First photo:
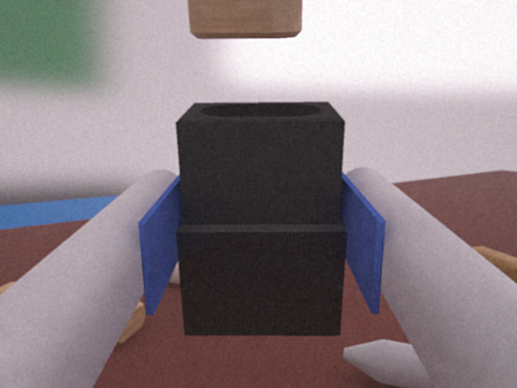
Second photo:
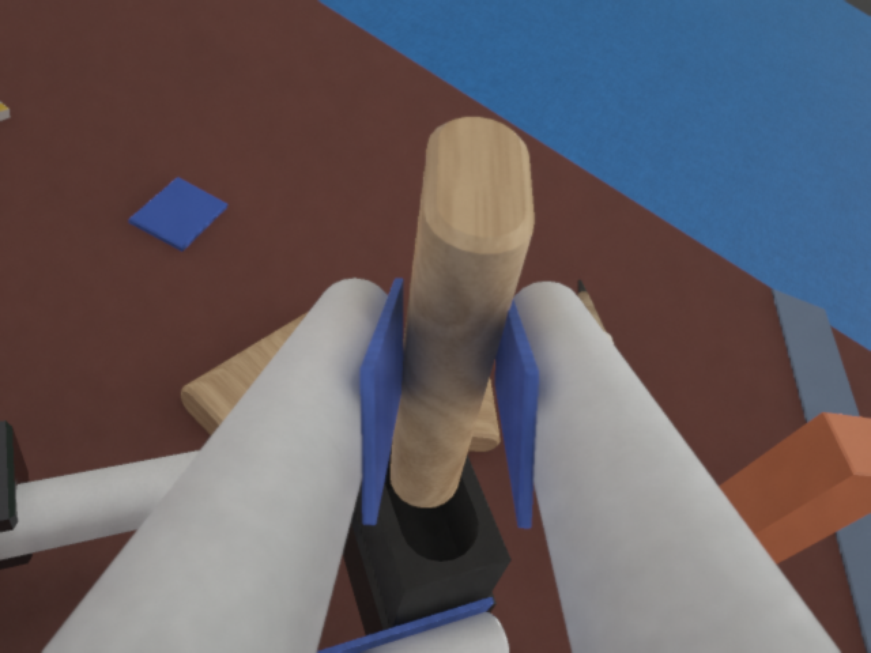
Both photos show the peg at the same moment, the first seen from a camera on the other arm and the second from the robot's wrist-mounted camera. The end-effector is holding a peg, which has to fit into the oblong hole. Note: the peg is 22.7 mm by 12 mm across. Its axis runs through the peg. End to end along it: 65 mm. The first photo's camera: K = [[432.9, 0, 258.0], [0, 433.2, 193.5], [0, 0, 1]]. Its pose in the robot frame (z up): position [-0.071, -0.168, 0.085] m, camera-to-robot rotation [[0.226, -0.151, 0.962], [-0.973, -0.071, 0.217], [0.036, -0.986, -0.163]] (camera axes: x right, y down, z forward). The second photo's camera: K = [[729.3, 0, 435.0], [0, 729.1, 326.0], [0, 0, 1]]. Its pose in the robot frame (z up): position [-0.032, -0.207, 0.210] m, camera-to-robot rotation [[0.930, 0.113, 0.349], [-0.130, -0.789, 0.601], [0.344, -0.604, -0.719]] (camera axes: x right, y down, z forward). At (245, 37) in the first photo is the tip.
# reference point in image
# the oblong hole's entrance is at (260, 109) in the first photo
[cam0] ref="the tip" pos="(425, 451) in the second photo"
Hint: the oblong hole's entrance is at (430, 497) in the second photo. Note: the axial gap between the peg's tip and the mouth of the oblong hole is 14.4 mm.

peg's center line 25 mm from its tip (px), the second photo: (440, 373)
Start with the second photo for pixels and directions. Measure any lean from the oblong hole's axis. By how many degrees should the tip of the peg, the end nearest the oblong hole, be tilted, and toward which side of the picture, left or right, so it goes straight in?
2.1° to the left
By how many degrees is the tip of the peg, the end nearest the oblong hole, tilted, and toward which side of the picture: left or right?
2.1° to the right
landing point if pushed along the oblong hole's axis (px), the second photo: (415, 487)
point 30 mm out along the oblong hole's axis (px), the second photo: (455, 417)
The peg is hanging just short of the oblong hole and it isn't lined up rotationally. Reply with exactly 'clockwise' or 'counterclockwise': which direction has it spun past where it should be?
clockwise
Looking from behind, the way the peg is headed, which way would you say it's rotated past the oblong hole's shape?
Clockwise.
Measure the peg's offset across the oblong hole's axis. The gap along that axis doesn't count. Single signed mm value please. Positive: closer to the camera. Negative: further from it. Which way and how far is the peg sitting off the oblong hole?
-1.1
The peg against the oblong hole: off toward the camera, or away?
away
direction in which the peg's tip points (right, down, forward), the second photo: [-0.11, 0.61, 0.78]
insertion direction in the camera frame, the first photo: [0.01, 0.93, 0.36]
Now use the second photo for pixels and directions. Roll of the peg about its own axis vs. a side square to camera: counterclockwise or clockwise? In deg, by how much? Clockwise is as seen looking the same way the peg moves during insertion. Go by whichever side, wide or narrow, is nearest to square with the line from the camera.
counterclockwise, 8.1 degrees
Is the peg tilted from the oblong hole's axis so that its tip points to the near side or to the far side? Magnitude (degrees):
far side, 0.8 degrees
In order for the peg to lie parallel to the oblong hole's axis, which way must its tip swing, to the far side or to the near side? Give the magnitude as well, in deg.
near side, 0.8 degrees
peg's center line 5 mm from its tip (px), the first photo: (244, 9)
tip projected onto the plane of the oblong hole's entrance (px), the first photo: (246, 111)
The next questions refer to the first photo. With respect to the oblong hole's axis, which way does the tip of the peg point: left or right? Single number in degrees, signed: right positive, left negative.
0.6
